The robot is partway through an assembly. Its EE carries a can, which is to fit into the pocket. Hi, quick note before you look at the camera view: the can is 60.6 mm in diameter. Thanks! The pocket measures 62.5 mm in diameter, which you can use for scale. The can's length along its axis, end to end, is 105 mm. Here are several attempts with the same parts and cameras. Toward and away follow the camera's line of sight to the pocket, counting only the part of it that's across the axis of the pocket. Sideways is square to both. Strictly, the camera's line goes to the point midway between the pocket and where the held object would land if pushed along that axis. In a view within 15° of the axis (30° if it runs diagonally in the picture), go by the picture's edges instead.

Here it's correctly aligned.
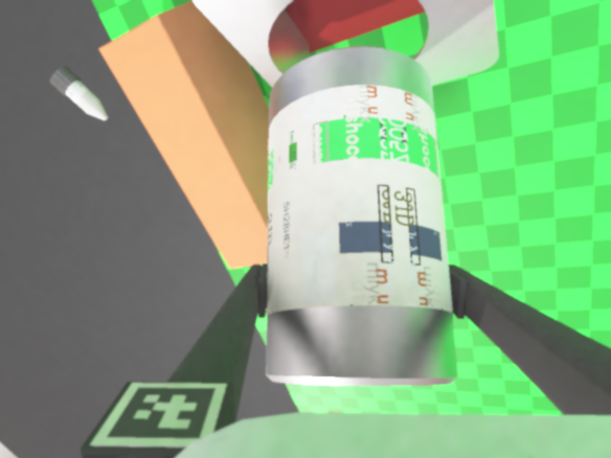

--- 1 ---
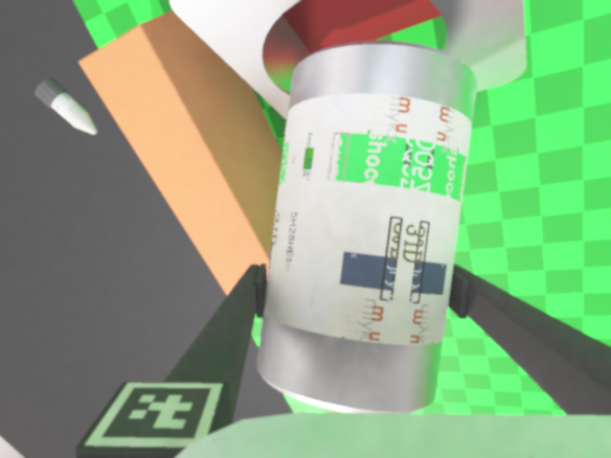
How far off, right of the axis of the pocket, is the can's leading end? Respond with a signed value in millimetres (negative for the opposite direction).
9.7
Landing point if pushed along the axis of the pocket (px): (379, 55)

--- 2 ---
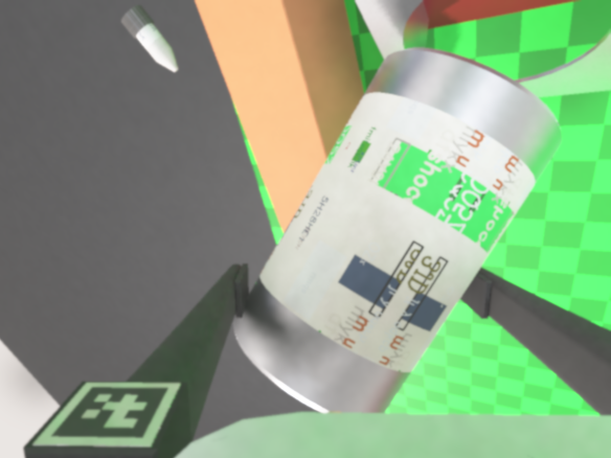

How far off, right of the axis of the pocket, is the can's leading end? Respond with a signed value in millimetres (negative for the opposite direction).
-7.6
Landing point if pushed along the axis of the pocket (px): (475, 33)

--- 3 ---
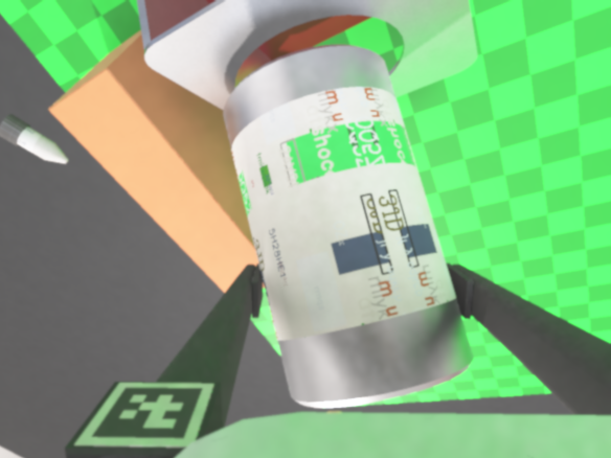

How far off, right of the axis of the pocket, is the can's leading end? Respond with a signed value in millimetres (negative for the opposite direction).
-7.0
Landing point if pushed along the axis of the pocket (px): (299, 78)

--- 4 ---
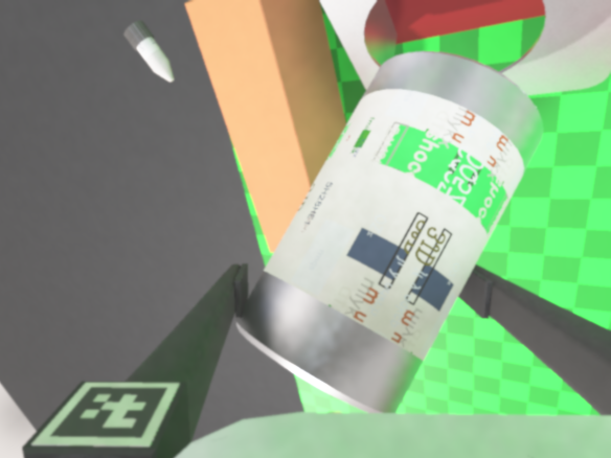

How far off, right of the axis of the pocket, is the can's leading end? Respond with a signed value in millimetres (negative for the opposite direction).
5.0
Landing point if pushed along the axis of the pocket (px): (462, 37)

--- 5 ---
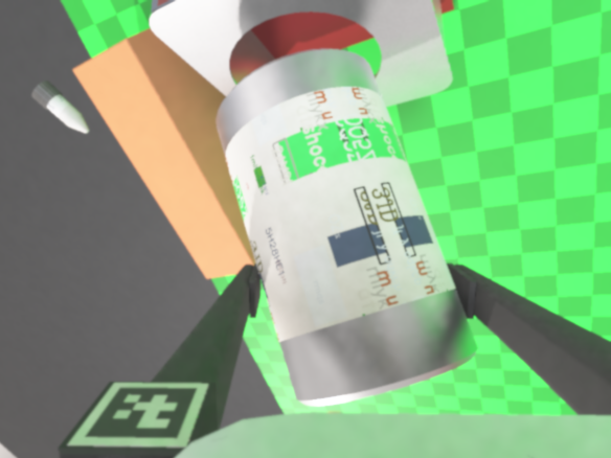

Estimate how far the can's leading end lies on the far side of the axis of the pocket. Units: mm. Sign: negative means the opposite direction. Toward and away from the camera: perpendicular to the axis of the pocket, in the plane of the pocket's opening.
-11.5

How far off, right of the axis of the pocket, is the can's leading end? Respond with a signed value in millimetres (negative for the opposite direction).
-4.7
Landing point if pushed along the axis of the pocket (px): (292, 51)

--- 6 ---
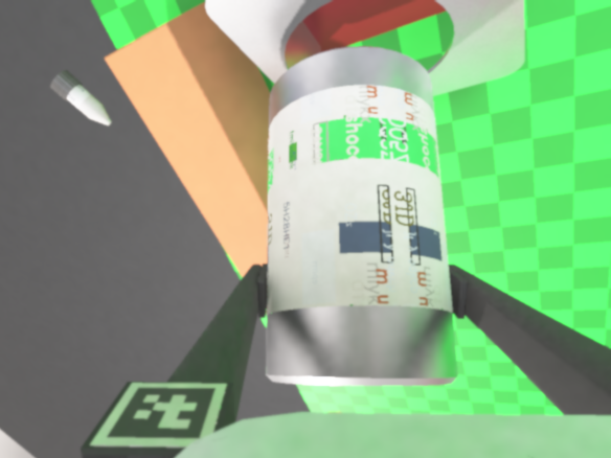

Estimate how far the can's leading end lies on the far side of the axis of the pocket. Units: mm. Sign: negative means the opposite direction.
3.5

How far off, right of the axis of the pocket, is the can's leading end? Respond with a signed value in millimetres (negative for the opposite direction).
-7.8
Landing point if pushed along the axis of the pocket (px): (346, 62)

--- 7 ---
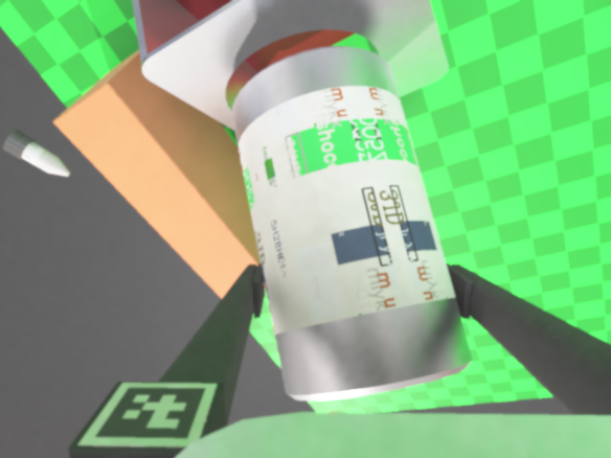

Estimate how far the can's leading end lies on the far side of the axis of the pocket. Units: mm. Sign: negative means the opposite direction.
-8.4

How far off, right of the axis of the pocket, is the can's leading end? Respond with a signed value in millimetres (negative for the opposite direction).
2.0
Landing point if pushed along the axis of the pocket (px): (304, 72)
